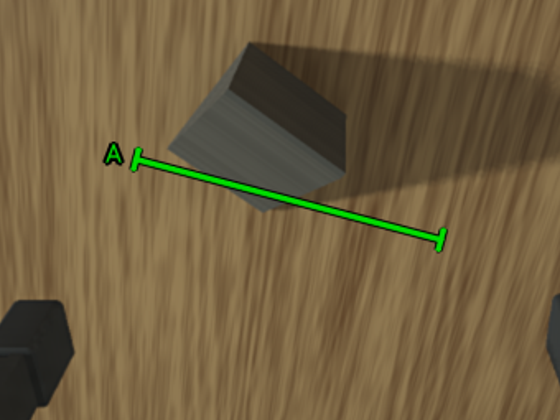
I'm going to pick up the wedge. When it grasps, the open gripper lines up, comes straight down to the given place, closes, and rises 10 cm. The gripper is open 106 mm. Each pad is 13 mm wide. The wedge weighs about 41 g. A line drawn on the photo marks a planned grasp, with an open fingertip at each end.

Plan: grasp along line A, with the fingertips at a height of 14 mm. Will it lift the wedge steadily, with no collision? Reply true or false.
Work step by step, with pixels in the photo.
Open fingertips: [136, 159] and [440, 239]
Way in: clear.
The fingers overlap it by 8 mm from their tips.
They meet a corner or a slope.
That's too steep for friction to hold.
Answer: false
